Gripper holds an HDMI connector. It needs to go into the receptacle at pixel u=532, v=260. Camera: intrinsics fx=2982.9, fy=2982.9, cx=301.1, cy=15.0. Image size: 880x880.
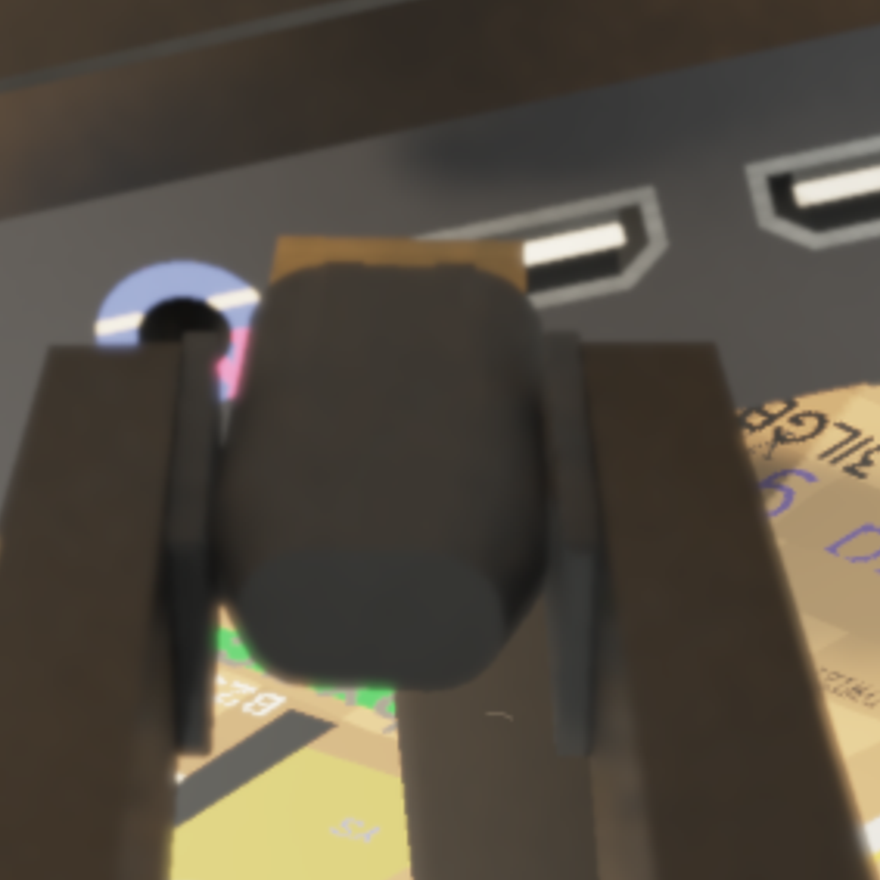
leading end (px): (402, 273)
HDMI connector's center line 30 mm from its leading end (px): (378, 531)
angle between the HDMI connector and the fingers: 11°
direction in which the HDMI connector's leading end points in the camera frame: [0.07, -0.33, 0.94]
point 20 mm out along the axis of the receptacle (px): (549, 464)
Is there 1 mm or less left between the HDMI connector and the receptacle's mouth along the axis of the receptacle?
no
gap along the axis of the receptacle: 9.5 mm
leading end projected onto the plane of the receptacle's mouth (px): (400, 183)
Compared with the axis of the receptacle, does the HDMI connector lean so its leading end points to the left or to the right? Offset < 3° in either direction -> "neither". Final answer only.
neither
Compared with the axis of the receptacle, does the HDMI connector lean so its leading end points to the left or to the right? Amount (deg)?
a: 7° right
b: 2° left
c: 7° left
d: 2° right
d
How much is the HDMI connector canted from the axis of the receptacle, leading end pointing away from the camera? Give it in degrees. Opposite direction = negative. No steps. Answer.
+10
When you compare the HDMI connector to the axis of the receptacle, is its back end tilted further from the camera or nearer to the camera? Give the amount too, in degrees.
nearer, 10°
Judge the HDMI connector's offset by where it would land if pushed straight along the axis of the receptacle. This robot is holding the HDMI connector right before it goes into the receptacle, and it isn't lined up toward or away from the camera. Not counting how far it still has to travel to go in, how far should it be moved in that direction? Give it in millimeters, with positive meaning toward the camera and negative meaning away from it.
-6.0 mm
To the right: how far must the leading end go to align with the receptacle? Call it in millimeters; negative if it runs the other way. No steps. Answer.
+7.6
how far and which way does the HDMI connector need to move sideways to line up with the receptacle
7.6 mm right
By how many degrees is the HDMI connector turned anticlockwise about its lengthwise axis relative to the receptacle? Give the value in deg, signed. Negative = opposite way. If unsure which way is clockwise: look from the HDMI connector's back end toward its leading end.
-14
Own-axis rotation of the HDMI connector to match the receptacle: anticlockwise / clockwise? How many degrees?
anticlockwise, 14°
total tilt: 11°
